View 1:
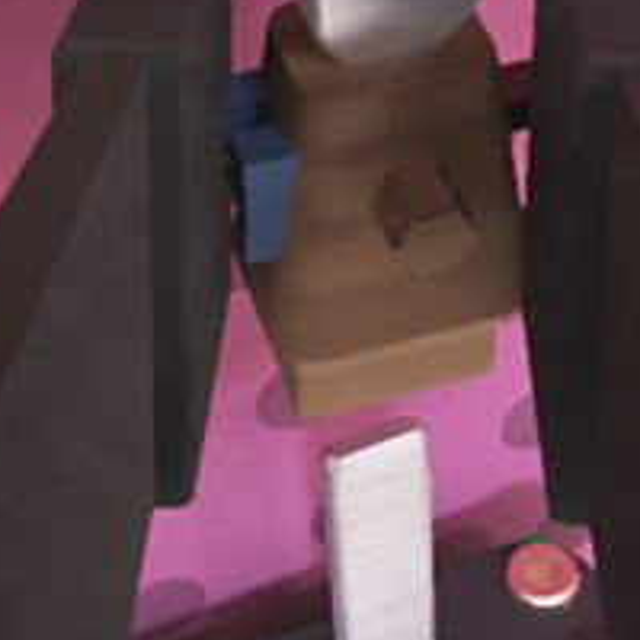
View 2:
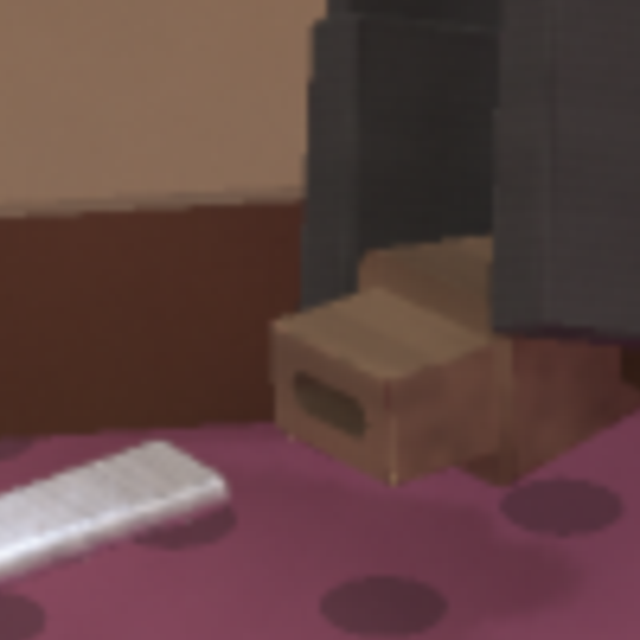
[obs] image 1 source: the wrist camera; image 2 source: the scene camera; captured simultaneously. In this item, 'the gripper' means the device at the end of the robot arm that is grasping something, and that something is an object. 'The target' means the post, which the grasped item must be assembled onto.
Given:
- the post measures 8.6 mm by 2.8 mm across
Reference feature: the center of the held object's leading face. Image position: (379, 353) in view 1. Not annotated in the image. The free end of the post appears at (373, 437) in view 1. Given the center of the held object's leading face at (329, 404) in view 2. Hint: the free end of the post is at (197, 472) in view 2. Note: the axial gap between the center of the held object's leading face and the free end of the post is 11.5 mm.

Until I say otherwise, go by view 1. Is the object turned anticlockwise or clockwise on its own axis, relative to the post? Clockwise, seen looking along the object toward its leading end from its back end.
clockwise
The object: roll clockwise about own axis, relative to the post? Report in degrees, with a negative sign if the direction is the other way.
5
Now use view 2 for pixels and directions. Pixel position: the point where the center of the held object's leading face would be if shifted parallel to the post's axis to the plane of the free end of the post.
(198, 451)
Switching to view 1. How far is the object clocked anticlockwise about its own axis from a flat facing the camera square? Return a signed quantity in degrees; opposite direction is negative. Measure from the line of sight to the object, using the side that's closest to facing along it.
19
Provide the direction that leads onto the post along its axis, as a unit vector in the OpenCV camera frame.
[0.08, 0.78, 0.62]
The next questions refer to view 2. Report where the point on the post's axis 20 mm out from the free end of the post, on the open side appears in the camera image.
(422, 391)
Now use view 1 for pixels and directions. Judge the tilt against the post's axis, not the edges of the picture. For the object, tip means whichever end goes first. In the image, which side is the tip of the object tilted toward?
Left
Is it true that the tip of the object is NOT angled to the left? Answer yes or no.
no
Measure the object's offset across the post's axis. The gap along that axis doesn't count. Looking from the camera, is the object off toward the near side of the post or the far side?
Near side
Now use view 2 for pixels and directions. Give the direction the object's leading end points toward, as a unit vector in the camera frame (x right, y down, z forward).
[-0.80, 0.28, -0.53]
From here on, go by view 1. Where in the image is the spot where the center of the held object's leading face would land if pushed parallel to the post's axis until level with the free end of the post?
(384, 454)
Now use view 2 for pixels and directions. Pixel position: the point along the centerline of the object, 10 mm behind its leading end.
(443, 366)
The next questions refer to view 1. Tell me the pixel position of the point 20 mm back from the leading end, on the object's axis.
(380, 144)
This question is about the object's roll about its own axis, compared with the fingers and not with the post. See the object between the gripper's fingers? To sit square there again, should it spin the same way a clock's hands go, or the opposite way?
It should spin the same way as a clock's hands, by 20°.
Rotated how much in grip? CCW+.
+20°
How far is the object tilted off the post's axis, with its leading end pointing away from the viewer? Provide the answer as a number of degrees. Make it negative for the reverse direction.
-1
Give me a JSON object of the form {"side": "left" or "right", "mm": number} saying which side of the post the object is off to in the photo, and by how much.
{"side": "right", "mm": 1}
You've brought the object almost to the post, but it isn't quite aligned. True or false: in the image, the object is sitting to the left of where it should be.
False
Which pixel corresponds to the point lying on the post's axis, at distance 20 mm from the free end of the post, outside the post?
(362, 254)
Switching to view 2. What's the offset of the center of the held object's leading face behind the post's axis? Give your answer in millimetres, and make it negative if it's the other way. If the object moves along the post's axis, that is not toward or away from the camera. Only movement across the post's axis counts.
-1
